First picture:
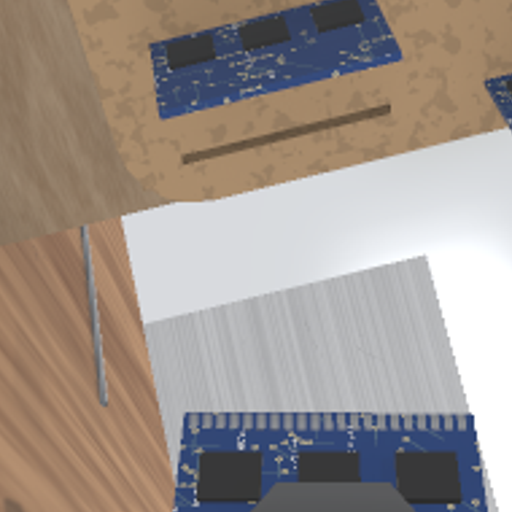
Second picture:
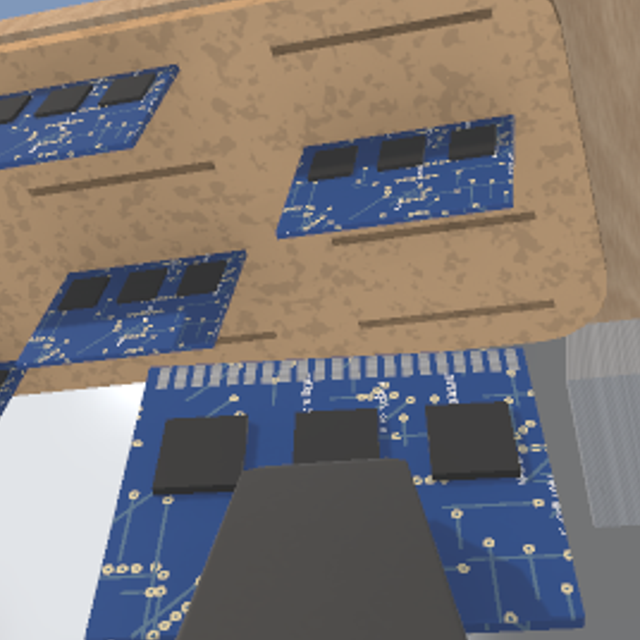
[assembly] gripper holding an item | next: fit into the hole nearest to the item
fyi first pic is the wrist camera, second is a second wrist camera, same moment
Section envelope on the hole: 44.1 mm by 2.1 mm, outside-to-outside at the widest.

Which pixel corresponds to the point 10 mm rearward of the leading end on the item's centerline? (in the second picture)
[335, 422]

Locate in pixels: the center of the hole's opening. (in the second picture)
[378, 32]

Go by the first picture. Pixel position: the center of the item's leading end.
[329, 416]

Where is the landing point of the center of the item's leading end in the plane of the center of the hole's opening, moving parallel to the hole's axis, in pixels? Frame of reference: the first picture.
[259, 142]

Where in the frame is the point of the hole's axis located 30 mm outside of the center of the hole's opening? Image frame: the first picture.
[306, 205]

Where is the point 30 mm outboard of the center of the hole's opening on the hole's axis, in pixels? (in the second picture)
[358, 108]

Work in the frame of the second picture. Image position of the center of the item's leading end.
[335, 361]

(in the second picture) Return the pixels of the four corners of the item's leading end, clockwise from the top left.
[152, 365], [520, 346], [520, 357], [154, 376]

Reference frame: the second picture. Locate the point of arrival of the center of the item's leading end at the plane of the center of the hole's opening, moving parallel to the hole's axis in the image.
[407, 26]

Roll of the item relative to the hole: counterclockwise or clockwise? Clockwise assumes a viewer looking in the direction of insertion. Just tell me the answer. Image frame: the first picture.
Clockwise

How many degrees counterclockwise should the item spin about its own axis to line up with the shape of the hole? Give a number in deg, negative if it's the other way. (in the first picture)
+11

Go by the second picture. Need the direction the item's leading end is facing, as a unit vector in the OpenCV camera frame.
[-0.01, -0.44, 0.90]

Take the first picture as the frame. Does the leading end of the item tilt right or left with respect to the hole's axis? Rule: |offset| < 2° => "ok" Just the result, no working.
Right

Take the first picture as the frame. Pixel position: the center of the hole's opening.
[286, 134]

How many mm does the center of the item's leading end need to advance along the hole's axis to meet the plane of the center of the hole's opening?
92.4 mm

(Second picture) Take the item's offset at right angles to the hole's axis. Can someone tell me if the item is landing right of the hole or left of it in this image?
It's landing right of it.
